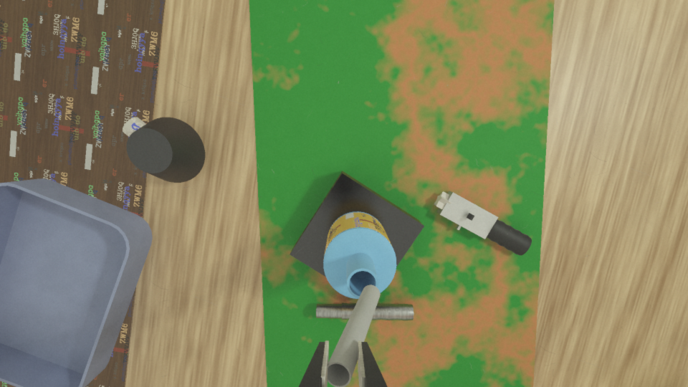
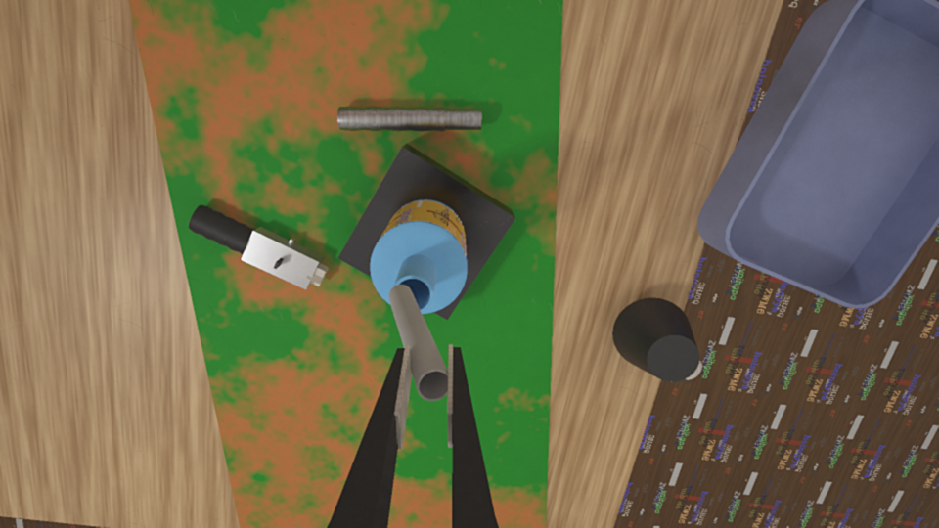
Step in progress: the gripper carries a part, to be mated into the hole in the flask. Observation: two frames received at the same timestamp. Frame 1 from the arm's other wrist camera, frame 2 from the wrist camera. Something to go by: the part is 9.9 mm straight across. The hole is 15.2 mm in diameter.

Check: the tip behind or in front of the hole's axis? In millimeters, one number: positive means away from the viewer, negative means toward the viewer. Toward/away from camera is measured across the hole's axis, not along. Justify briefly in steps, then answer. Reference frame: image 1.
Image 1: tip at (371, 293), hole at (362, 283)
Image 2: tip at (400, 295), hole at (412, 295)
Let g be the gap along the axis, d the offset away from image 1's camera, and s the offset to the right in image 1
s ≈ 3.9 mm
In image 1 it looks 5.8 mm out along the axis: 0.36 g + 0.93 d - 0.02 s = 5.8
In image 2 it looks 1.4 mm out along the axis: 0.37 g - 0.85 d + 0.37 s = 1.4
Solving: g = 7.6 mm, d = 3.4 mm
Final answer: 3.4
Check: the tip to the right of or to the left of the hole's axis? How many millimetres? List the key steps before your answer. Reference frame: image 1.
Tip at (371, 293), hole at (362, 283)
Gap along the axis ≈ 7.5 mm
Pushed straight in, it lands at (370, 288)
Its miss has a component of 6.8 px to the right
Scale that way ≈ 1.75 px/mm
Offset = 6.8 / 1.75 = 3.9 mm
Final answer: 3.9 mm right
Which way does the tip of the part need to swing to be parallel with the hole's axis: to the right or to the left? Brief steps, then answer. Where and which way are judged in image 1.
Tip at (371, 293)
50 mm back along its center line: (351, 341)
If it were straight, that would be at (379, 341)
The difference has a component of 27.9 px to the left
At about 2.38 px/mm, that's 27.9 / 2.38 = 11.7 mm
Its tail end leans asin(11.7 / 50) = 14° that way, so its tip points to the right
Final answer: Left
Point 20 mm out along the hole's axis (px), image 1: (364, 298)
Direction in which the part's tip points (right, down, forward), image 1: [0.23, -0.14, 0.96]
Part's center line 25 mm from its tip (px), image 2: (409, 318)
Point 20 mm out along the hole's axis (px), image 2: (408, 313)
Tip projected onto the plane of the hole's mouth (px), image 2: (402, 289)
